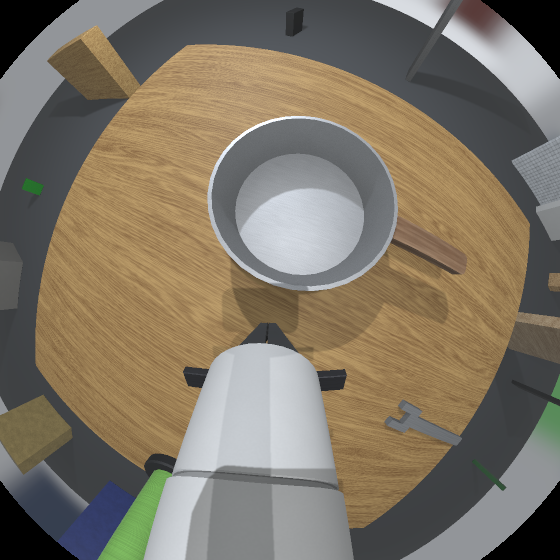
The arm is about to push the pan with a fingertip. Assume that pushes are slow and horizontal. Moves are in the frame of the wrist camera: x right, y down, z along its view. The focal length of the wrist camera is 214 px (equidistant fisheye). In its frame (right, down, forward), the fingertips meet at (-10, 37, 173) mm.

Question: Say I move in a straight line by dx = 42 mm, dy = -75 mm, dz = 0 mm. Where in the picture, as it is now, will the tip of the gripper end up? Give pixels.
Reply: (318, 234)

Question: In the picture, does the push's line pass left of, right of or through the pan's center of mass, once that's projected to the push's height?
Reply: Right of it

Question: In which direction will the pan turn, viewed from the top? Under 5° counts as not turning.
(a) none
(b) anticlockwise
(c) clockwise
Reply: b
